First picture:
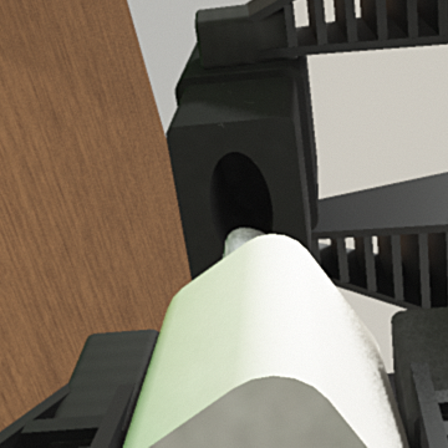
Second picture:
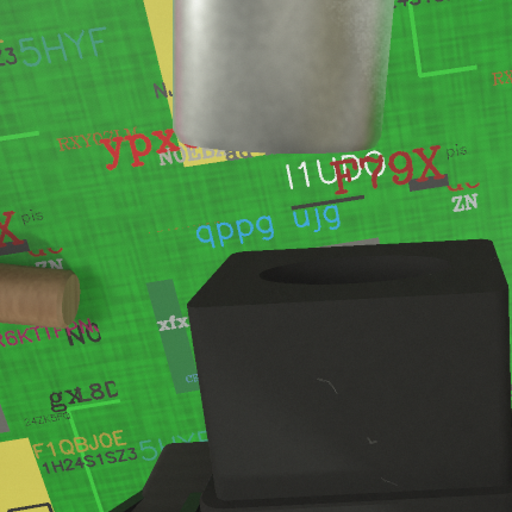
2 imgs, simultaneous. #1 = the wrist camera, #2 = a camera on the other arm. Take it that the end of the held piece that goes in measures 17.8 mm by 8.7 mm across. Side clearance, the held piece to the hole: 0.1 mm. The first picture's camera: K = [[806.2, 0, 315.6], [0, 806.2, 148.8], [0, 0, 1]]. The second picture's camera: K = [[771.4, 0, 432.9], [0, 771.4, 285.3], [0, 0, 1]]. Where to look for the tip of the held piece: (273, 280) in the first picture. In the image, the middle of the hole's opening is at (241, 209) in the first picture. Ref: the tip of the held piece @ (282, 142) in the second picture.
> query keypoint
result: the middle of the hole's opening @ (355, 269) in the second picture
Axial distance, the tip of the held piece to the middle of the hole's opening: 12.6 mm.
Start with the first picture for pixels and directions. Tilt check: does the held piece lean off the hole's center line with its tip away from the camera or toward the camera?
Away

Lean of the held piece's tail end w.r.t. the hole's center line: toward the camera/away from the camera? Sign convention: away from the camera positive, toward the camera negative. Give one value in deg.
-10

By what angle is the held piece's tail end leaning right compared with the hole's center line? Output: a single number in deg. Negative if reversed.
1

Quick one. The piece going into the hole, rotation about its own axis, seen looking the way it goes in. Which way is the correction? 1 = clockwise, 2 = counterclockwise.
1

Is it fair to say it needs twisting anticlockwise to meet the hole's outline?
No

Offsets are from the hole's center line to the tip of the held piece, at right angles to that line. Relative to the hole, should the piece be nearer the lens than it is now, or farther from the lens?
Nearer

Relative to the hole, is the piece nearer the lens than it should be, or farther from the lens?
Farther

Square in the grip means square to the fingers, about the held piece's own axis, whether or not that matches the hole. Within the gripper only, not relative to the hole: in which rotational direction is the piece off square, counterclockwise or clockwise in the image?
Counterclockwise

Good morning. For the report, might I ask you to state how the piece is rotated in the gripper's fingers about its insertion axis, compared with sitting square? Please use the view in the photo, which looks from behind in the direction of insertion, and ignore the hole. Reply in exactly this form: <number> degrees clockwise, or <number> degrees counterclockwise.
31 degrees counterclockwise
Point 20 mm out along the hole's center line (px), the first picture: (229, 283)
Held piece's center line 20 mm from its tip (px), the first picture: (274, 350)
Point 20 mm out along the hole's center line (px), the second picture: (336, 46)
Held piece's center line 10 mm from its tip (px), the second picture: (289, 15)
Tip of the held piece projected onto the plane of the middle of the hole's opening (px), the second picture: (298, 286)
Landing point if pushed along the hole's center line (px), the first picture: (276, 234)

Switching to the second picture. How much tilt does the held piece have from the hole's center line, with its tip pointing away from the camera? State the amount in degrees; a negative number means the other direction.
5

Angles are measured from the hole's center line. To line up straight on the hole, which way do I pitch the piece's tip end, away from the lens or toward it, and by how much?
Toward the lens, 5°
